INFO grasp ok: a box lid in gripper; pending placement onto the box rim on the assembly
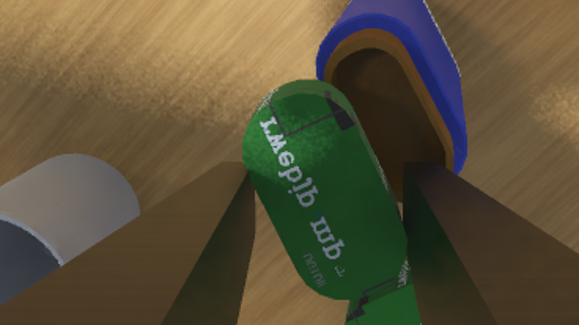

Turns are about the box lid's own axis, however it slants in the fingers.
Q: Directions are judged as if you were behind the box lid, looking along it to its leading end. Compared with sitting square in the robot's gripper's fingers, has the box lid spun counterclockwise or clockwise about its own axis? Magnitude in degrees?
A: 25 degrees counterclockwise
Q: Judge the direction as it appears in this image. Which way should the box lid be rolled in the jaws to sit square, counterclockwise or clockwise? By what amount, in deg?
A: 25 degrees clockwise
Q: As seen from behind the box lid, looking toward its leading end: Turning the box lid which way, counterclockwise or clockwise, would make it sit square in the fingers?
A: Clockwise
